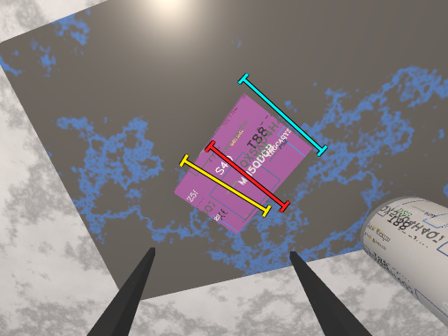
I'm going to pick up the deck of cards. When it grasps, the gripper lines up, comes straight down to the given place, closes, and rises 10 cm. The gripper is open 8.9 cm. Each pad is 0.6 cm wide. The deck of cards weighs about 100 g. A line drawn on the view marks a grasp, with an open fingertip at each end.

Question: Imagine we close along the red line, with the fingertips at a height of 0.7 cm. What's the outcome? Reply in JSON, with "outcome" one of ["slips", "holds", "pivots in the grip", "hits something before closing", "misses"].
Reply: {"outcome": "hits something before closing"}
